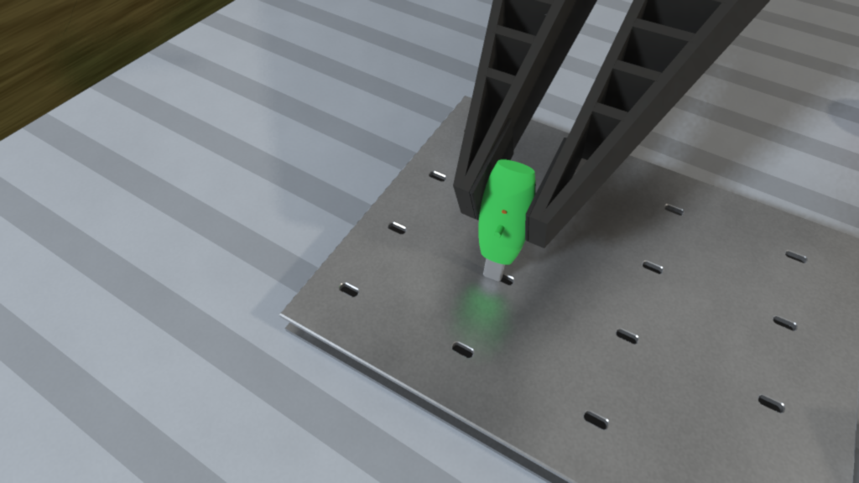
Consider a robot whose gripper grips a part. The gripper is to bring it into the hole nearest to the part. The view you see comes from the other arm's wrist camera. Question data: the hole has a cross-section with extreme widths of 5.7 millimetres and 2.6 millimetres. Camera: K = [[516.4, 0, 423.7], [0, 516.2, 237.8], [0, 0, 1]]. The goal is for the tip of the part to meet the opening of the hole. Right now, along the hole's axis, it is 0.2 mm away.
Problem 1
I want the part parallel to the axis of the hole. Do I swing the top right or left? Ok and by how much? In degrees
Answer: 0°
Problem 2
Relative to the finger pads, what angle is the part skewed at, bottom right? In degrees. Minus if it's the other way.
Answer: 0
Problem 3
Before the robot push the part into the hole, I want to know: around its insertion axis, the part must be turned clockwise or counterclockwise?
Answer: Clockwise
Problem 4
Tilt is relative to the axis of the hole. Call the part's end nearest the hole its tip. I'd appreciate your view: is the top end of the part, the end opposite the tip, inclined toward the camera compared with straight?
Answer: No
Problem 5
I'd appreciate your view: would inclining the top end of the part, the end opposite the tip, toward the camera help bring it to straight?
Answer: Yes
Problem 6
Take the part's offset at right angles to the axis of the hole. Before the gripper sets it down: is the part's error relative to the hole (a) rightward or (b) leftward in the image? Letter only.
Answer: b
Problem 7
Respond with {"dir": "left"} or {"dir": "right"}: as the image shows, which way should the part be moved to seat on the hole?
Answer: {"dir": "right"}
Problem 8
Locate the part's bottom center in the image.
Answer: (492, 276)
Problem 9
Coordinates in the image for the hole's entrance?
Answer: (503, 278)
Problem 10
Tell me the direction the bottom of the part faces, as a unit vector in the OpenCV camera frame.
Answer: [-0.03, 0.66, 0.75]
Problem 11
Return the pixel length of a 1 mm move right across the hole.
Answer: 3.6
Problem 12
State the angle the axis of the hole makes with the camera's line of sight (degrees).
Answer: 34°
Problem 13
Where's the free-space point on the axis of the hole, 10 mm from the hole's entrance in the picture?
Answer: (508, 257)
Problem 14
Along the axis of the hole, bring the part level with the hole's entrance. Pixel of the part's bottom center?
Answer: (492, 276)
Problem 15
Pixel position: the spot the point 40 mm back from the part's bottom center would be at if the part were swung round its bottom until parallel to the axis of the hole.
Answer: (513, 177)
